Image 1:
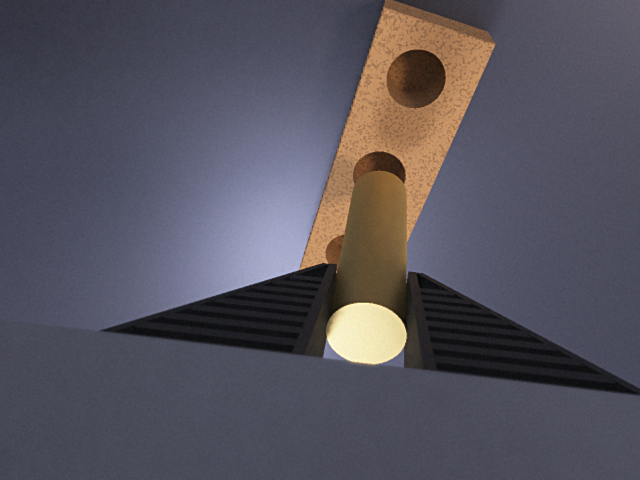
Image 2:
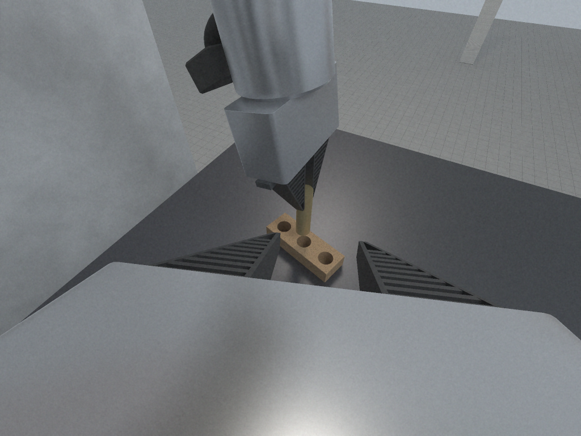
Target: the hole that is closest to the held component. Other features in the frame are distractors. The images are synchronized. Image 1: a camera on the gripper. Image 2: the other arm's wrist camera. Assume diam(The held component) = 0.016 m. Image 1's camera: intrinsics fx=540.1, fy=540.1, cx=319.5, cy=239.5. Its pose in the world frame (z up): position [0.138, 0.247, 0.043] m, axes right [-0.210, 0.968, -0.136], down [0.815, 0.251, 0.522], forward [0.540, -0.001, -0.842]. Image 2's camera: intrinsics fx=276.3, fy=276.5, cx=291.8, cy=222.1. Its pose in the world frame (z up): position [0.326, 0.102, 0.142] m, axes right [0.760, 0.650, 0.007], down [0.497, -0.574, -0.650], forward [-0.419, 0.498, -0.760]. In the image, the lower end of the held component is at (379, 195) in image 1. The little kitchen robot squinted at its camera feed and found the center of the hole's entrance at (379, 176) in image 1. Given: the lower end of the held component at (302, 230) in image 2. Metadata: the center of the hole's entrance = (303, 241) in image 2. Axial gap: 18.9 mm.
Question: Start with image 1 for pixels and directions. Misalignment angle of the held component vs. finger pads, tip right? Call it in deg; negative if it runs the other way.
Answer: 0

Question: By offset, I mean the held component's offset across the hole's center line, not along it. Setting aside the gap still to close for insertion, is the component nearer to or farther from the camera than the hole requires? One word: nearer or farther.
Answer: nearer

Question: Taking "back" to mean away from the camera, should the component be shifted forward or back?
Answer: back

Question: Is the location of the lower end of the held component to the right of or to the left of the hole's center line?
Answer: right

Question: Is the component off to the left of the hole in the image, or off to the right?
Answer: It's off to the right.
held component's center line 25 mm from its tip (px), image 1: (375, 240)
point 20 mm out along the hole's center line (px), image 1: (376, 204)
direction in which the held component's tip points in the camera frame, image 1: [0.14, -0.52, 0.84]
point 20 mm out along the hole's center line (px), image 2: (304, 230)
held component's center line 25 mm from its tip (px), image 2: (303, 215)
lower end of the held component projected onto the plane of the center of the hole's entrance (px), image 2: (302, 240)
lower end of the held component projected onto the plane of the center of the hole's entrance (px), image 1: (381, 169)

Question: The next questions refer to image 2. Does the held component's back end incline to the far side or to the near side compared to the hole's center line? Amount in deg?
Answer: 0°

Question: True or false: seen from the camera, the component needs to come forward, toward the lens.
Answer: True

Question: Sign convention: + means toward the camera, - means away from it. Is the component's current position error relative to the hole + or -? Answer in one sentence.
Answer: The error is -.
